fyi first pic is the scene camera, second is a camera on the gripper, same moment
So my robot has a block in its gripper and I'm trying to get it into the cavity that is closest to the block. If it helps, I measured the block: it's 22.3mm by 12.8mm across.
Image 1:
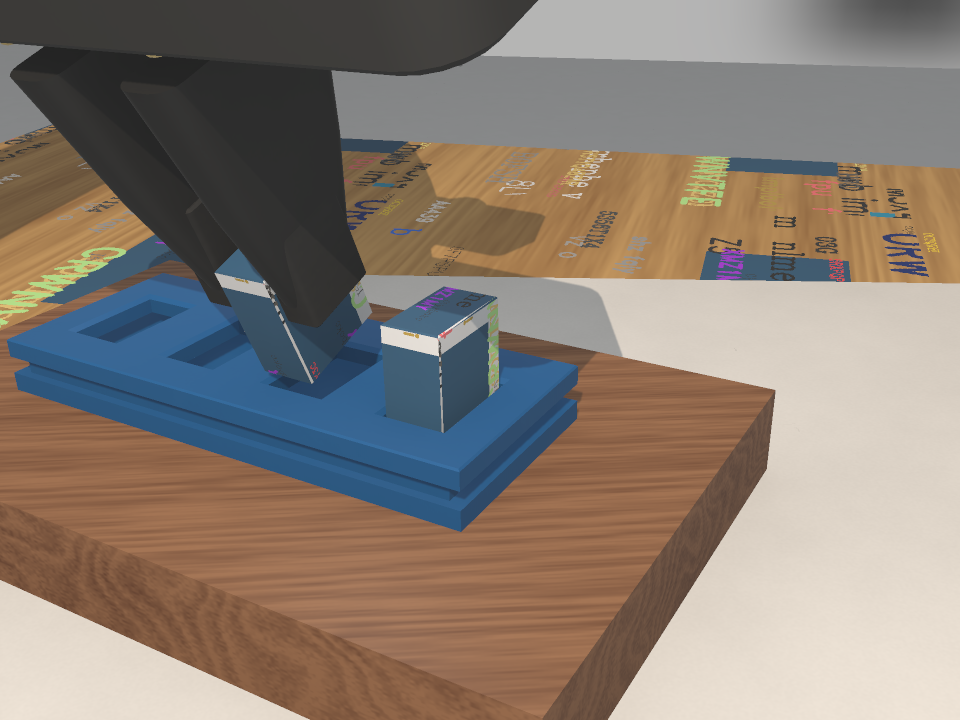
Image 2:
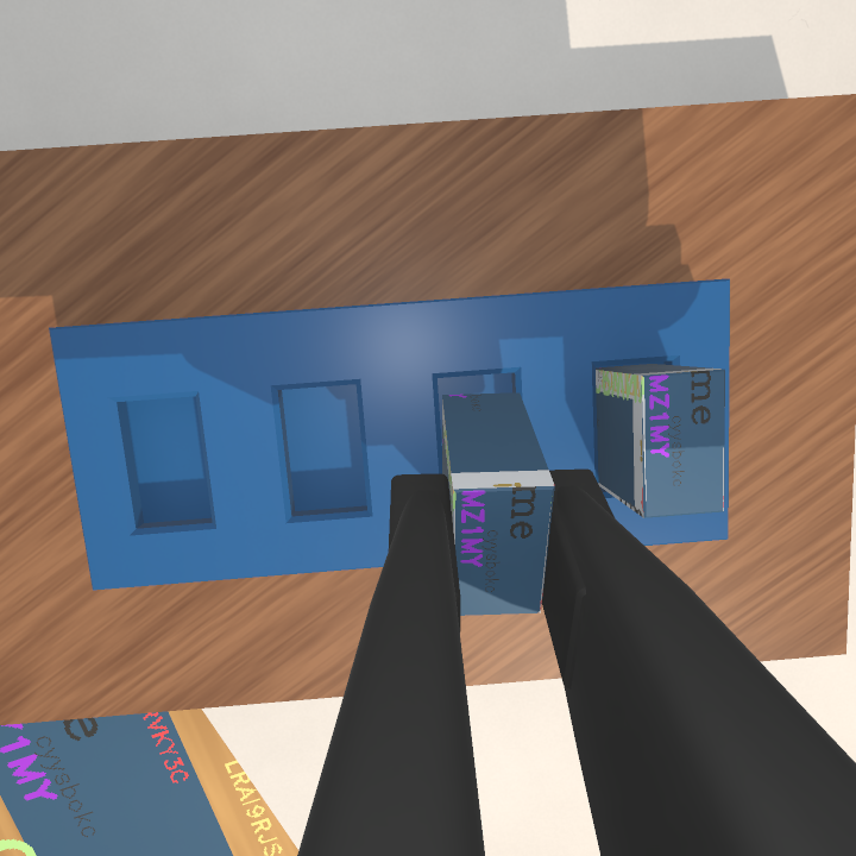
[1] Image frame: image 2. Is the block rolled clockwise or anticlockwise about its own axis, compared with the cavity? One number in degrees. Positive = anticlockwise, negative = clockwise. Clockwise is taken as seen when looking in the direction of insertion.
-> -2

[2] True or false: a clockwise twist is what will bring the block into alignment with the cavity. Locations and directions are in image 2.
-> False

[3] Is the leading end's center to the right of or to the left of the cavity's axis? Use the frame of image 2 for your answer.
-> Left

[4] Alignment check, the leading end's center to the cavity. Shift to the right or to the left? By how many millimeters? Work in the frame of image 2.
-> Right, 1.0 mm

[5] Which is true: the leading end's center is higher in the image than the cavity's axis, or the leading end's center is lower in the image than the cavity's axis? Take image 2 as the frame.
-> Lower

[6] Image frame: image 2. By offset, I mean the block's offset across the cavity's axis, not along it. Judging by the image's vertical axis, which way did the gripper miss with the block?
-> Down

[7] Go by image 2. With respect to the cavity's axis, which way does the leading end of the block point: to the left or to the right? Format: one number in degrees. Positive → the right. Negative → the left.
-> 0

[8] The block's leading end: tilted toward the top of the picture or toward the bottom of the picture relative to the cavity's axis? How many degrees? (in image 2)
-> Up, 21°

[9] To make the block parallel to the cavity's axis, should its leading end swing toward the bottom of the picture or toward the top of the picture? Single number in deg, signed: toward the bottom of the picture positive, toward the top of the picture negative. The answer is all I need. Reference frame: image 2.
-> 21

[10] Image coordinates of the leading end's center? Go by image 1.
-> (319, 342)

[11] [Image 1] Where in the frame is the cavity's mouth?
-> (328, 366)

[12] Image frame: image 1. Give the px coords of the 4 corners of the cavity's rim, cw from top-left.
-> (265, 381), (335, 340), (387, 352), (320, 396)

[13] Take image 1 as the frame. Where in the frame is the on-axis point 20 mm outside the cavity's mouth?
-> (320, 279)

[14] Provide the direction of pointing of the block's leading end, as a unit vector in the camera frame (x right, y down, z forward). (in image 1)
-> [0.23, 0.71, 0.67]

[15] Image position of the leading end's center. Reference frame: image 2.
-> (478, 450)

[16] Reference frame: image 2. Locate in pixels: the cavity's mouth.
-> (480, 440)

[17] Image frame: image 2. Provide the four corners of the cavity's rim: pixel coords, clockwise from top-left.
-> (437, 378), (515, 372), (522, 499), (446, 505)

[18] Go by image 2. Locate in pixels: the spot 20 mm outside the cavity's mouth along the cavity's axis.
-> (497, 461)

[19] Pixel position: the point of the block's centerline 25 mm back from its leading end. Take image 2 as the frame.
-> (498, 545)

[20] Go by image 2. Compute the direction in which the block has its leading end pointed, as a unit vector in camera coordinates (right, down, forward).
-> [-0.02, -0.50, 0.86]

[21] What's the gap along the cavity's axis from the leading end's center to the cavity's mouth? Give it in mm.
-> 5.8 mm

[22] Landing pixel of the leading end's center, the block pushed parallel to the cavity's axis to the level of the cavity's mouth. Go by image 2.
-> (474, 445)

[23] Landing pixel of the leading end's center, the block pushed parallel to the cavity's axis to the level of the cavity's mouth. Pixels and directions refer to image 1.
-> (322, 367)
